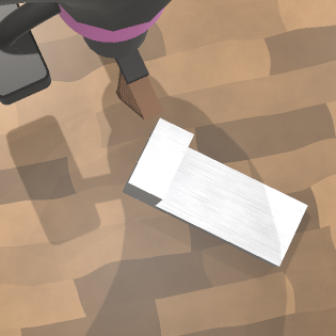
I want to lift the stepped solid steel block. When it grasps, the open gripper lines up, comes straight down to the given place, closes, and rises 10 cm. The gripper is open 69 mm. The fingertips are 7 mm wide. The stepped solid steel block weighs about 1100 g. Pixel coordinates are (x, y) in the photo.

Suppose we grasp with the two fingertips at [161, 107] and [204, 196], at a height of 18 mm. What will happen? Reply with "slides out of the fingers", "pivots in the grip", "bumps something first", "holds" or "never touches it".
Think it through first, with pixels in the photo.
Way in: clear.
The fingers overlap it by 45 mm from their tips.
They meet a corner or a slope.
That's too steep for friction to hold.
Answer: slides out of the fingers
